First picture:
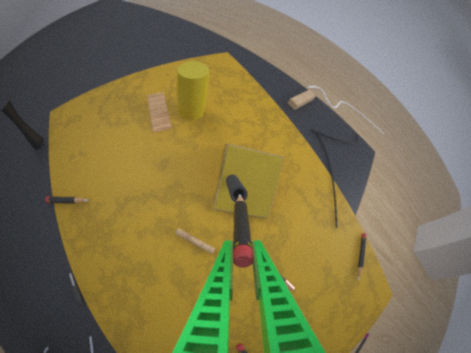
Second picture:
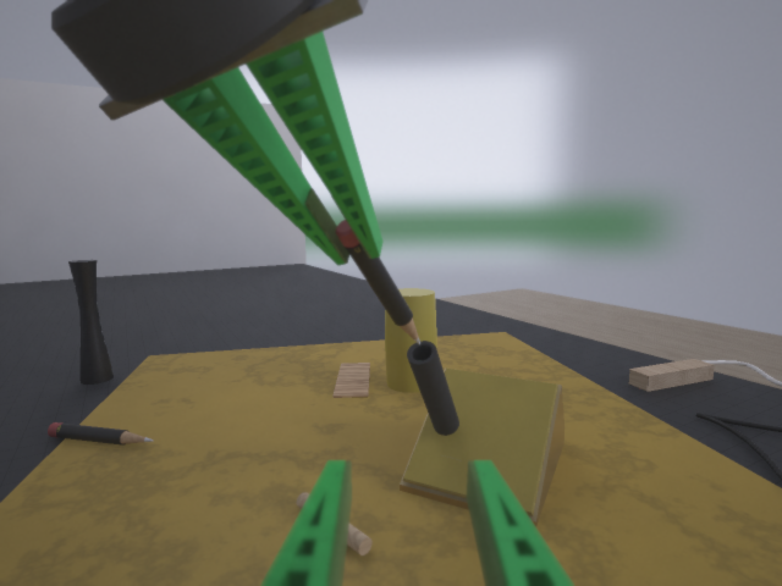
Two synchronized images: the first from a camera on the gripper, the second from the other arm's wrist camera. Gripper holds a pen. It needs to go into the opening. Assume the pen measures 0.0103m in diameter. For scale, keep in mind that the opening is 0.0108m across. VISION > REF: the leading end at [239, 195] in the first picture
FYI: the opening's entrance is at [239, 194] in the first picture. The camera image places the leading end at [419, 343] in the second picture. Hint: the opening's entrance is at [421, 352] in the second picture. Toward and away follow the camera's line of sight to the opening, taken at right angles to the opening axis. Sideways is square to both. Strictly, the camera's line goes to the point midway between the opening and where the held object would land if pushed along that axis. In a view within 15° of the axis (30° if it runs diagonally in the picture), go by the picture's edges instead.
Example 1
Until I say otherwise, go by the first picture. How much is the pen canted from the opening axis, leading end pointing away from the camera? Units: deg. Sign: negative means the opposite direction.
-3.9

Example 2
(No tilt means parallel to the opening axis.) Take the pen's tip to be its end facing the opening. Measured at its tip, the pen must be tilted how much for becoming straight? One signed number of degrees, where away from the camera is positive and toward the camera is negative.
+3.9°

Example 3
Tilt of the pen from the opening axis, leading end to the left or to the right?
right

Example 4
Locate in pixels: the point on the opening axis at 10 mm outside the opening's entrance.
[240, 197]

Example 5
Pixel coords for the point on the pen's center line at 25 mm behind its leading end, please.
[240, 207]

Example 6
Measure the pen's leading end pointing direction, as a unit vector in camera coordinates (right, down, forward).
[0.00, -0.29, 0.96]

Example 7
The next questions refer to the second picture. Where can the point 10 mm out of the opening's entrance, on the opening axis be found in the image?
[417, 339]

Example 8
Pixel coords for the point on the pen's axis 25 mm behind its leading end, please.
[401, 315]

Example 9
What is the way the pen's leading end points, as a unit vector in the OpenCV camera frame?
[0.39, 0.63, 0.67]

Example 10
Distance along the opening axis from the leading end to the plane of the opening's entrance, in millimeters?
5 mm

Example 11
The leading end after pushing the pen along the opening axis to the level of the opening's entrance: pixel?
[421, 350]

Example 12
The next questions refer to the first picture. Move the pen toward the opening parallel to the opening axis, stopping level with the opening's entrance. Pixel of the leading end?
[239, 193]
